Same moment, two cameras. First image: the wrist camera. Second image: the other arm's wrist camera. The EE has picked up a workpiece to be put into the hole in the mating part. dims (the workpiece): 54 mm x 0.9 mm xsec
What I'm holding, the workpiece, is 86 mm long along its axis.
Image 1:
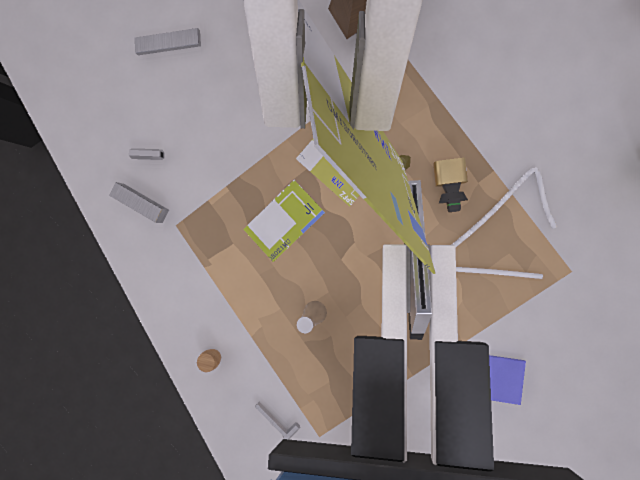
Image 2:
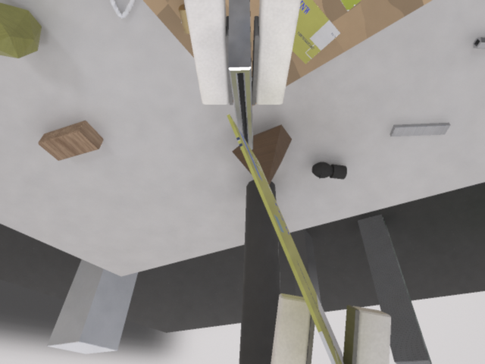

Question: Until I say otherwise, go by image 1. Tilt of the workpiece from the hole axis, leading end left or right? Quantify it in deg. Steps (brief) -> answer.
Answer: Leading end at [416, 212]
50 mm back along its center line: [365, 144]
If it were straight, that would be at [427, 128]
The difference has a component of 59.4 px left
At about 3.43 px/mm, that's 59.4 / 3.43 = 17.3 mm
Its tail end leans asin(17.3 / 50) = 20° that way, so its leading end points right
=> right, 20 deg
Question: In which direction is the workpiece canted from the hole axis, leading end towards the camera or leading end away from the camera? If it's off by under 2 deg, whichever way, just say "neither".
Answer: away
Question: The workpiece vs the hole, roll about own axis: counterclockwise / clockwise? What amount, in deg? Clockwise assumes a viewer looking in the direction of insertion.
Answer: counterclockwise, 10 deg
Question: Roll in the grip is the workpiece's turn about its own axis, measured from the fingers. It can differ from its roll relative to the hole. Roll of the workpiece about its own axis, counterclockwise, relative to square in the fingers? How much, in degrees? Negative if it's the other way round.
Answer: 11
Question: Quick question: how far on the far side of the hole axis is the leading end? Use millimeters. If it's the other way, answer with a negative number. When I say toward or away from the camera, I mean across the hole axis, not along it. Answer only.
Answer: 10.4
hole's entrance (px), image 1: [418, 241]
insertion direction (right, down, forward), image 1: [0.16, 0.42, 0.89]
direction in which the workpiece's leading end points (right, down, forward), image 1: [0.50, 0.36, 0.79]
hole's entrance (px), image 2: [244, 120]
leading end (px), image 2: [246, 143]
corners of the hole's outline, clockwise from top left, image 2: [237, 75], [243, 75], [248, 147], [244, 147]
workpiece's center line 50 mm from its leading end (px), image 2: [300, 269]
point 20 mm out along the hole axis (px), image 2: [245, 175]
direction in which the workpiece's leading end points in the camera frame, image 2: [-0.36, -0.89, 0.27]
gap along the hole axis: 4.5 mm
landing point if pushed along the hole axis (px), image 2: [246, 133]
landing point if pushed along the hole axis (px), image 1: [415, 218]
